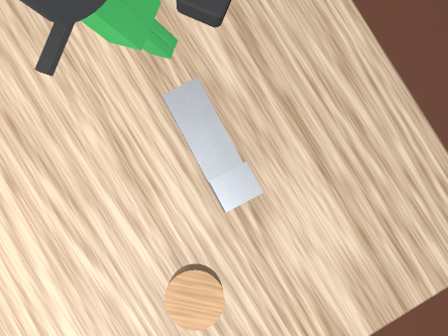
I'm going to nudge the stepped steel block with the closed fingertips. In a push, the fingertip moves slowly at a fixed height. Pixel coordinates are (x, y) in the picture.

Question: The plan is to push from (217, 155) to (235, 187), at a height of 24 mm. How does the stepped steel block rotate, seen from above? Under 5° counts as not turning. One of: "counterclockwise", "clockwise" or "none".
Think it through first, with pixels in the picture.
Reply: In the picture, it goes mostly down.
The center of mass is at (218, 159).
The push's line passes through the center of mass.
Pushing down, through the center of mass, slides it with almost no turn.
Answer: none
